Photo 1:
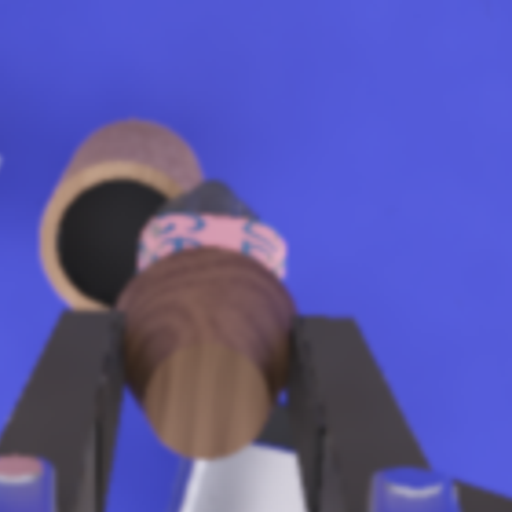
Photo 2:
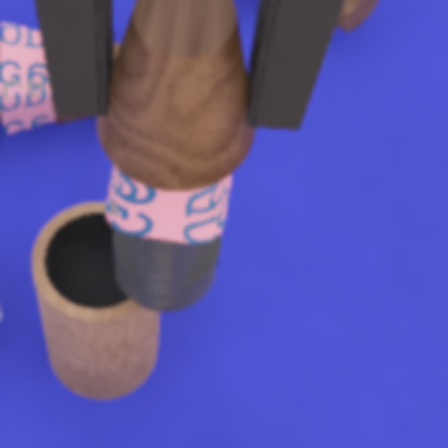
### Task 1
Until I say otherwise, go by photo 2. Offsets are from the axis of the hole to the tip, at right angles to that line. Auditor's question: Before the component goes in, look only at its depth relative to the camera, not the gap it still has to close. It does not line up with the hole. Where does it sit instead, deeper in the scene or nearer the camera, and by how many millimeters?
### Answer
Nearer the camera, 1.6 mm
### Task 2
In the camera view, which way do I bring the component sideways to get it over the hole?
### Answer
To the left
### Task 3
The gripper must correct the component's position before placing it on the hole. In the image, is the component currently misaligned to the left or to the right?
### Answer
To the right
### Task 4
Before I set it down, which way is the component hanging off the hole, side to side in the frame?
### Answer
Right
